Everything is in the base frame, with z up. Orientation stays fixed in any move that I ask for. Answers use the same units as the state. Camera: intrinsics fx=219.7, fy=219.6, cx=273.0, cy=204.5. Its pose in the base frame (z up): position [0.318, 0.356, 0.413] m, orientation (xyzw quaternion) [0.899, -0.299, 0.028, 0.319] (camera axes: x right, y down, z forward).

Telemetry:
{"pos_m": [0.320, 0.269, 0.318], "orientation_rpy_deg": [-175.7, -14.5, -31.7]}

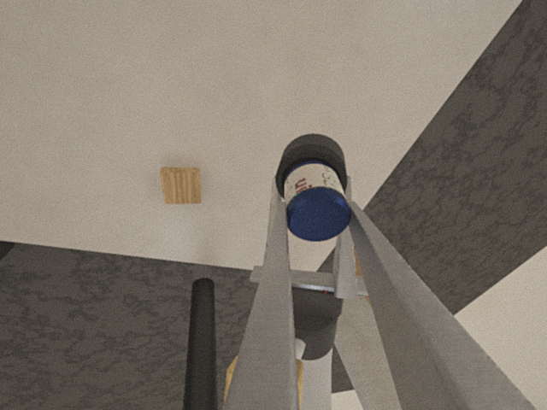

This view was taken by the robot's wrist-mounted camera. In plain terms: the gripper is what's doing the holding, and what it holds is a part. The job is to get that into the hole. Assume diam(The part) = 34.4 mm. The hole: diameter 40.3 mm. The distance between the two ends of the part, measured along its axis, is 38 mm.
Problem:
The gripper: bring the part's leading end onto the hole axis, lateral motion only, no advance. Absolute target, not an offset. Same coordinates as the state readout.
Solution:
[0.318, 0.266, 0.318]
